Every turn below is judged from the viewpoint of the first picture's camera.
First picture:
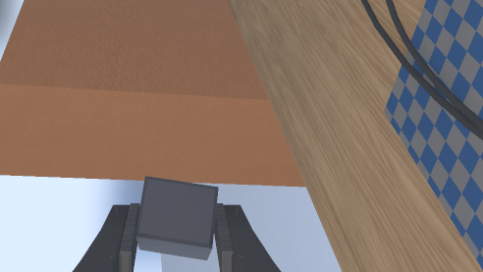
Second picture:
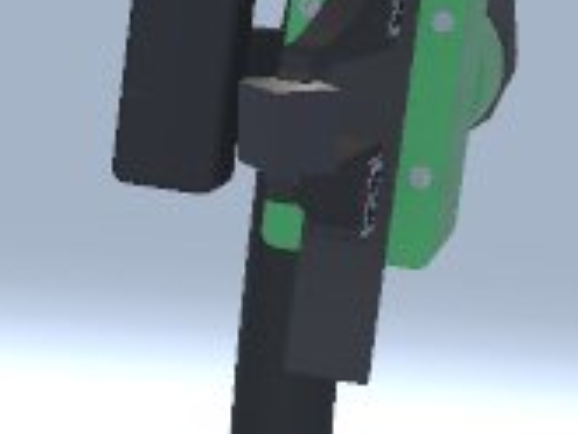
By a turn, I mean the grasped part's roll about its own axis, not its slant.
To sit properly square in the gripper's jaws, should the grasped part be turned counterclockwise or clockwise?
Counterclockwise
